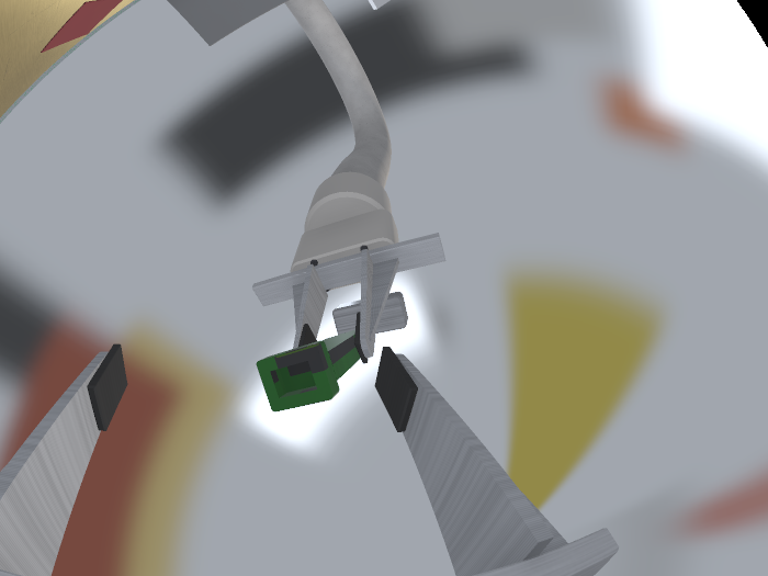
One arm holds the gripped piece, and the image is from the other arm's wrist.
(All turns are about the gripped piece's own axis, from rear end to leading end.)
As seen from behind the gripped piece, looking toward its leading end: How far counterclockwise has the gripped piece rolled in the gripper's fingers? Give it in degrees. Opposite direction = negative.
-5.3
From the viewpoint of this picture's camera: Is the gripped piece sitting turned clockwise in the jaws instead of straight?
no
